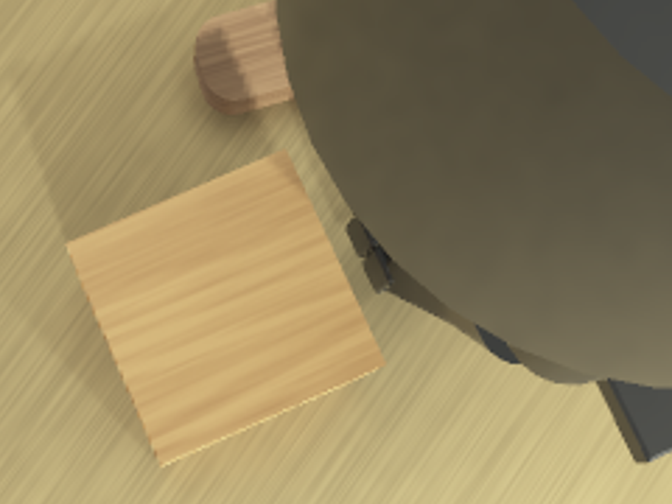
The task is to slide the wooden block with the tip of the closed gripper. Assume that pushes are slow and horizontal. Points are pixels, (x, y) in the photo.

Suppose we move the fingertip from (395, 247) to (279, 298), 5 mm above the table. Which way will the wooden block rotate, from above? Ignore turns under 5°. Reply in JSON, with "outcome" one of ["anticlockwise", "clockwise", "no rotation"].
{"outcome": "no rotation"}
